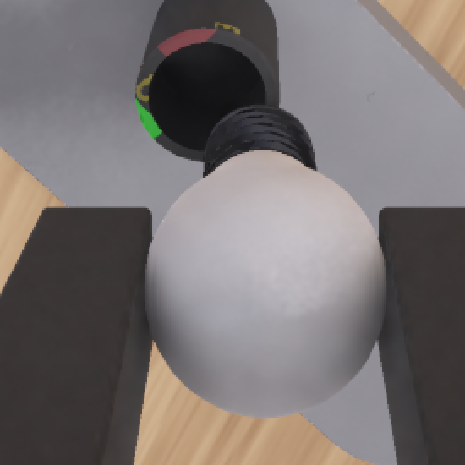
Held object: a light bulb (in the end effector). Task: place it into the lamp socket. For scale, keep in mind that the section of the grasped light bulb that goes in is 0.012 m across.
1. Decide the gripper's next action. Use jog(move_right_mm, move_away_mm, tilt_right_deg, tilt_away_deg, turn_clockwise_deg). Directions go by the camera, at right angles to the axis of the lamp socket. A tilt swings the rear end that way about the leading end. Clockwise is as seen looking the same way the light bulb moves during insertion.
jog(-5.9, -5.5, -1, 1, 0)
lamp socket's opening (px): [207, 97]
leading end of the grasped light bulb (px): [258, 152]
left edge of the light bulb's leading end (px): [205, 150]
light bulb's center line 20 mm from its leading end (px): [263, 252]
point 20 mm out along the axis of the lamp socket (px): [195, 190]
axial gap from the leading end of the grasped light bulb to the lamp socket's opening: 1 mm
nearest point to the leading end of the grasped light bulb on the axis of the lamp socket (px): [206, 102]
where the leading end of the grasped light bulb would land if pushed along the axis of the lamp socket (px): [258, 147]
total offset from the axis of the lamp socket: 8 mm
